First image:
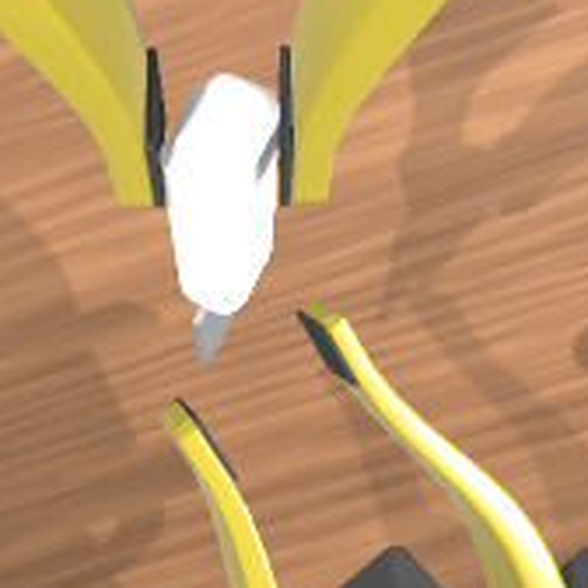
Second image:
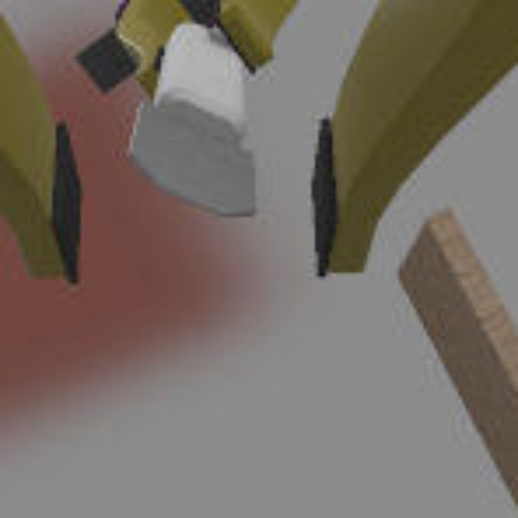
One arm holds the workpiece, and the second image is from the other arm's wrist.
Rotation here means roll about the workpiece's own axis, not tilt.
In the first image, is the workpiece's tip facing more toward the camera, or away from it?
away

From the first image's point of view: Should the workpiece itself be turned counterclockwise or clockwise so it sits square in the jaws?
counterclockwise

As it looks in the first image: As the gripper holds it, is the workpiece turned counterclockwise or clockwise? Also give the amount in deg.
clockwise, 27 degrees

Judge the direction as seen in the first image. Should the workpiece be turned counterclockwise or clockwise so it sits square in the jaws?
counterclockwise
